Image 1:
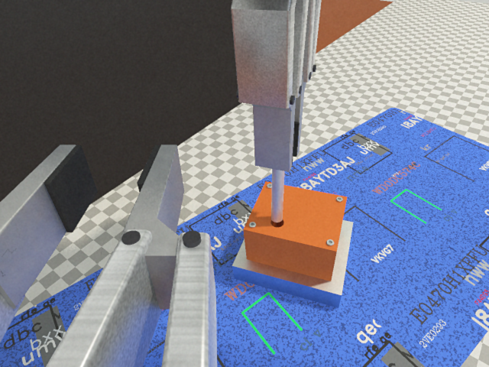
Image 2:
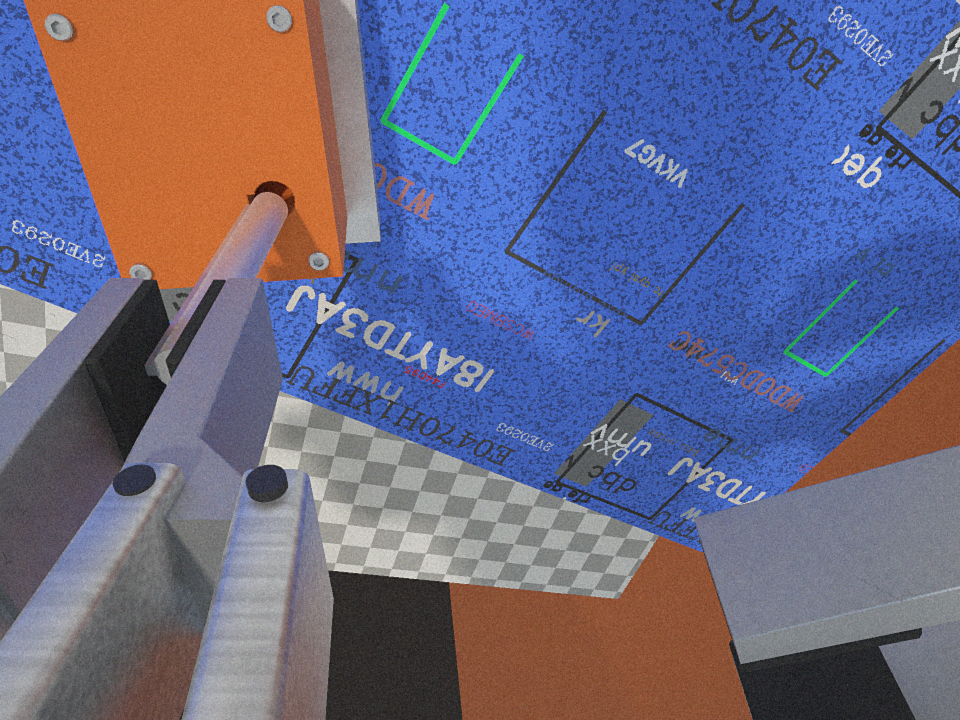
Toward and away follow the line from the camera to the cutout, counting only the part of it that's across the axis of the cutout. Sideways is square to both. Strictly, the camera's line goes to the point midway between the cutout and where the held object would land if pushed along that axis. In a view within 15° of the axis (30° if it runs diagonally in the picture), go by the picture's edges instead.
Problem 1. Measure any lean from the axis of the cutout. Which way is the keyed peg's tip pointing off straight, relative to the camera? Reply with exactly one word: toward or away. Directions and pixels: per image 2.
toward
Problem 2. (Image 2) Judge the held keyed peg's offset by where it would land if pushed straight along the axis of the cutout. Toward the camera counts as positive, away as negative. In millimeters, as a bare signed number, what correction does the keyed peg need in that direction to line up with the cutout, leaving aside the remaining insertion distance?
0.9
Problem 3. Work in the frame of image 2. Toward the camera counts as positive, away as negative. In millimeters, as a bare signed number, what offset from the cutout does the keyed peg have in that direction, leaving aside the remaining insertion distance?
-0.9
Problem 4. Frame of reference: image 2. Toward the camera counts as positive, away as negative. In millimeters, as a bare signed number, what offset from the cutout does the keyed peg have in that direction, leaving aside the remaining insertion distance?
-0.9
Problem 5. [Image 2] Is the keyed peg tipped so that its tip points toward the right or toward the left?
Its tip points toward the right.
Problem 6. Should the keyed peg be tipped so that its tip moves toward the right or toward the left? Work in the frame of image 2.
Its tip should move toward the left.
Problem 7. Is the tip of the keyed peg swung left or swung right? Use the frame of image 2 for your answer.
It's swung right.
